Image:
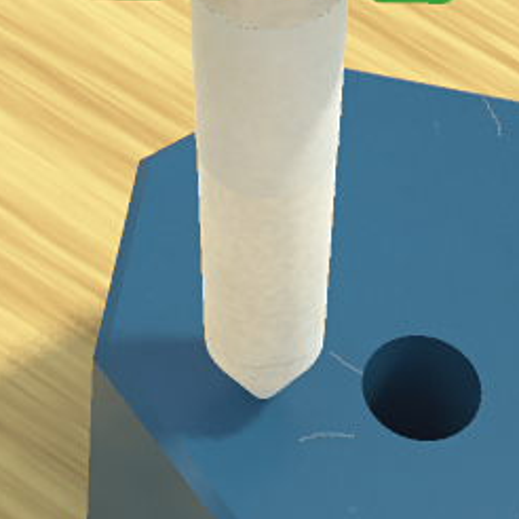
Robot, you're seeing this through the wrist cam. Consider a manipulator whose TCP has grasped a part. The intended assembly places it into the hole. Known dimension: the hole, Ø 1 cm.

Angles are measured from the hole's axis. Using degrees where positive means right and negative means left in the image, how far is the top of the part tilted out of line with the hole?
-5°
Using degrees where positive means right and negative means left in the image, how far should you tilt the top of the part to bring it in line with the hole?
5°
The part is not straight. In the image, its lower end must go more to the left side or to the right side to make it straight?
left
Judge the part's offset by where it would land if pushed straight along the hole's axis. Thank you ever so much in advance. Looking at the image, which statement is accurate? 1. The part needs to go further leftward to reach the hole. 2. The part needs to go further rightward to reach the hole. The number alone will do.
2
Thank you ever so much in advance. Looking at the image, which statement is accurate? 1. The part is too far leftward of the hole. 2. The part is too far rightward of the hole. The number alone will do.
1
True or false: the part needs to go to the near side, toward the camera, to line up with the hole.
False
